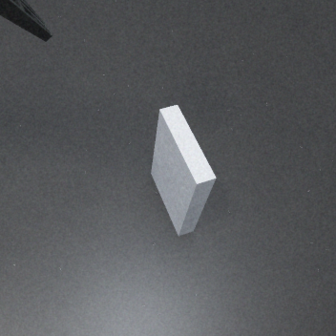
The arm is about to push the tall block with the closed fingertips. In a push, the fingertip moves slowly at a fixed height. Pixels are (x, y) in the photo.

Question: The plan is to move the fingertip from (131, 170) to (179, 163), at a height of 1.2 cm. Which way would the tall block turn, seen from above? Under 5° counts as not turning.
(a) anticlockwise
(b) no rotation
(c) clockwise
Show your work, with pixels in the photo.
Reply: In the photo, it goes mostly right.
The center of mass is at (177, 175). Projected to the push's height, it's at (172, 195).
The push's line passes above the center of mass.
Pushing right, above the center of mass, turns it clockwise.
Answer: c
